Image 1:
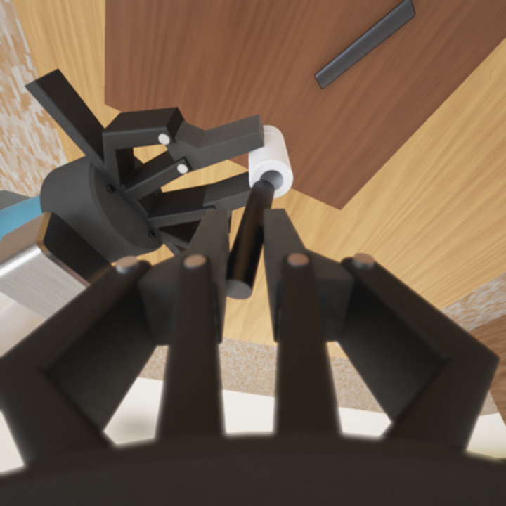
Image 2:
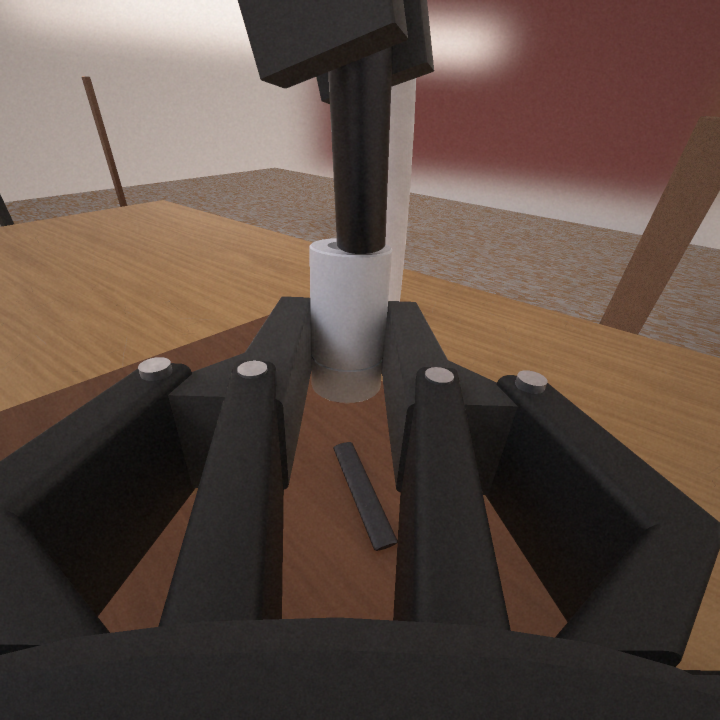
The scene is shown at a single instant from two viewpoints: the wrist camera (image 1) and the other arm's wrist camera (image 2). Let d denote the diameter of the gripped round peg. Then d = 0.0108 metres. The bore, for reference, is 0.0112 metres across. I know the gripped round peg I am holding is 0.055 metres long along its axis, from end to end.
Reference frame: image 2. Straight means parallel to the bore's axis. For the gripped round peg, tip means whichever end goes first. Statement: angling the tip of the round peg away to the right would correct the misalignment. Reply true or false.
false
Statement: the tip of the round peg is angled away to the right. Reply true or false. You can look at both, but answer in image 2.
true
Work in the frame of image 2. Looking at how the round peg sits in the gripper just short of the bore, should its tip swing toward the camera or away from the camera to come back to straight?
Its tip should swing 12° toward the camera.
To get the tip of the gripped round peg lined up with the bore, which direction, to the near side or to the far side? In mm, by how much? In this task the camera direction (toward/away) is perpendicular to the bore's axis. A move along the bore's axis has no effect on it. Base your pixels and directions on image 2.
5 mm to the far side
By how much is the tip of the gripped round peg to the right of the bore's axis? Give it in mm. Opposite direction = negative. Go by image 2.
+2
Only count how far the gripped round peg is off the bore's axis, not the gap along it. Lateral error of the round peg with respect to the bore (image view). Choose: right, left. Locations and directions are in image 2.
Right
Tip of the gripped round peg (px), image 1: (263, 190)
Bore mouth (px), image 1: (271, 181)
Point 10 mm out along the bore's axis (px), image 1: (273, 193)
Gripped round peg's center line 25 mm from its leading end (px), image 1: (253, 226)
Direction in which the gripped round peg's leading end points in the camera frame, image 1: [0.18, -0.73, 0.66]
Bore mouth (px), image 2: (351, 245)
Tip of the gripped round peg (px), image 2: (361, 243)
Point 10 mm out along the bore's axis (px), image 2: (352, 199)
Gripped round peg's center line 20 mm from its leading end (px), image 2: (360, 140)
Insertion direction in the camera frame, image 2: [-0.05, 0.88, 0.47]
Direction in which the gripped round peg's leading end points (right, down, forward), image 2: [0.01, 0.76, 0.64]
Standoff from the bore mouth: 2 mm
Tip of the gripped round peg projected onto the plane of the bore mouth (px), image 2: (360, 250)
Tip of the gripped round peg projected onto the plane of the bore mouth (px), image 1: (263, 188)
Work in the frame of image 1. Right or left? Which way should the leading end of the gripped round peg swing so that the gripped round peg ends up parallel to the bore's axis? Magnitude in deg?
12° left
